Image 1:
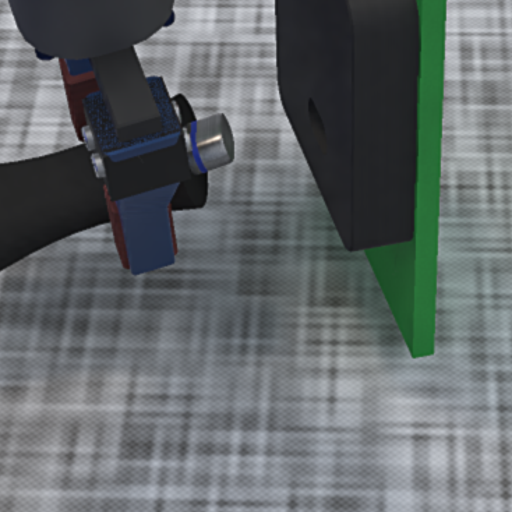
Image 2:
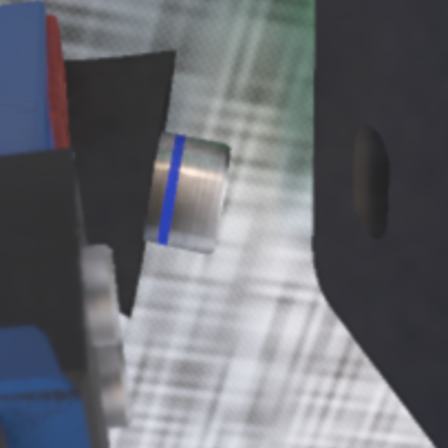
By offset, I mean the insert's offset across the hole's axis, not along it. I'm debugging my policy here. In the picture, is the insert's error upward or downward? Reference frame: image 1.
Upward
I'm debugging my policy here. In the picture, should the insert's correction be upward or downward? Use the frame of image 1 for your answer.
Downward
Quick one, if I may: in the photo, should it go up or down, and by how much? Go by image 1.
Down, 1 mm
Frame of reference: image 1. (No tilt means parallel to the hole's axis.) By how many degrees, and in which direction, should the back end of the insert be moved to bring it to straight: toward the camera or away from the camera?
21°, toward the camera
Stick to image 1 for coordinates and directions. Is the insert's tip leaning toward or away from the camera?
It's leaning toward the camera.
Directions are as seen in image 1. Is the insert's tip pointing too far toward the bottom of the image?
No
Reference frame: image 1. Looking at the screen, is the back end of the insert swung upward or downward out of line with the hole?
downward
